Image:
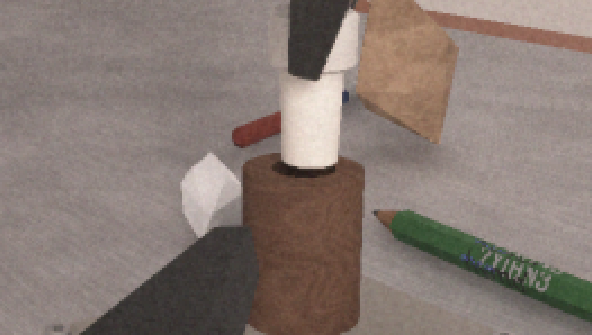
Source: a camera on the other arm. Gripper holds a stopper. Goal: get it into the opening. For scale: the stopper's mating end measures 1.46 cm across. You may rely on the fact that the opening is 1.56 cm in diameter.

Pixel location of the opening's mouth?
x=303, y=168

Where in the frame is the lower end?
x=309, y=158

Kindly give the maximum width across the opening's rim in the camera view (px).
65 px

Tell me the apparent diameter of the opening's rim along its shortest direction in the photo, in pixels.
18 px

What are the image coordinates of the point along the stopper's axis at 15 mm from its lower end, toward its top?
x=311, y=97

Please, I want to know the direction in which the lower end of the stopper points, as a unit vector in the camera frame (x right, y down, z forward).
[-0.07, 0.97, 0.23]

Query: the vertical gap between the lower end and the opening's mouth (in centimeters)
0.24 cm

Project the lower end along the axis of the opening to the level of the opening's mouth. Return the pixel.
x=309, y=168

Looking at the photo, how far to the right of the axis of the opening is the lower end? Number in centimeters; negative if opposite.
+0.14
